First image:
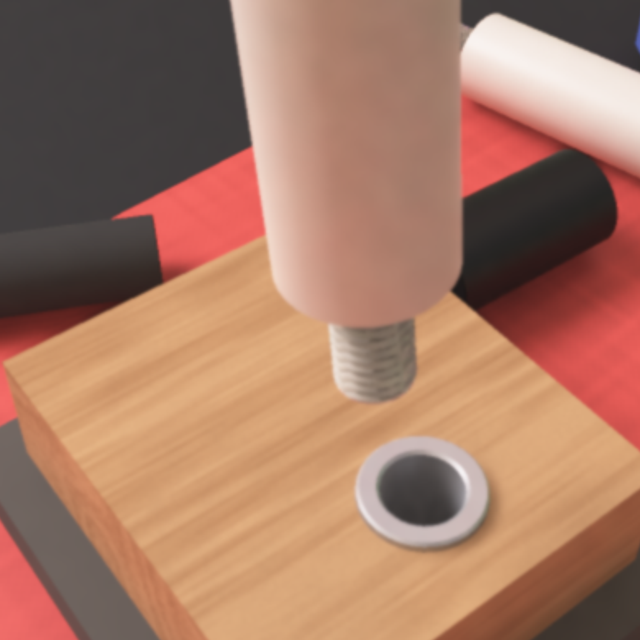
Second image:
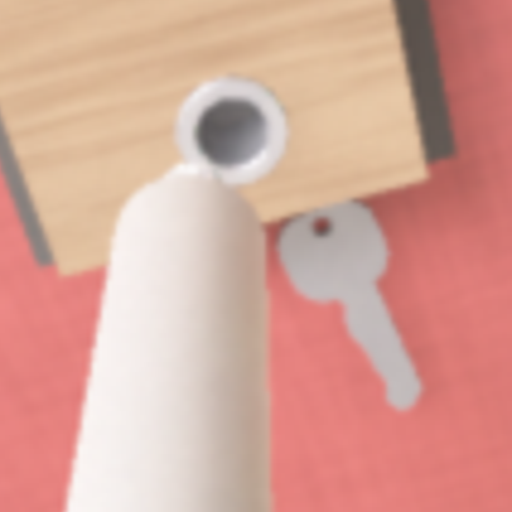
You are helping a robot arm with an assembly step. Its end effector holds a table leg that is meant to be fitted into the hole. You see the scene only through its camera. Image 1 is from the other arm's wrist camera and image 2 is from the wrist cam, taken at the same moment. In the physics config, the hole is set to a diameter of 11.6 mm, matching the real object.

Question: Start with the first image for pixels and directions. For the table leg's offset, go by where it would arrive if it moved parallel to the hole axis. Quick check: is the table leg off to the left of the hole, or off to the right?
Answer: It's off to the left.
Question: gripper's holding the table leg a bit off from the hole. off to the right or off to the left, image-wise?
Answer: to the left
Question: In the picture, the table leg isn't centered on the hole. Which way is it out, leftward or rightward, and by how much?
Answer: Leftward, 6.8 mm
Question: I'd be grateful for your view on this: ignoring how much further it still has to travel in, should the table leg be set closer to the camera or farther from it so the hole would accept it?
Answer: farther
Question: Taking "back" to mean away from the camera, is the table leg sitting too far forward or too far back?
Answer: too far forward
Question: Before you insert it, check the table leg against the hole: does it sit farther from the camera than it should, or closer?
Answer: Closer
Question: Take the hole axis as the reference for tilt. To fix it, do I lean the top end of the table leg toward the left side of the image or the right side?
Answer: Right side
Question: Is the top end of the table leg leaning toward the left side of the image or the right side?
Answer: Left side
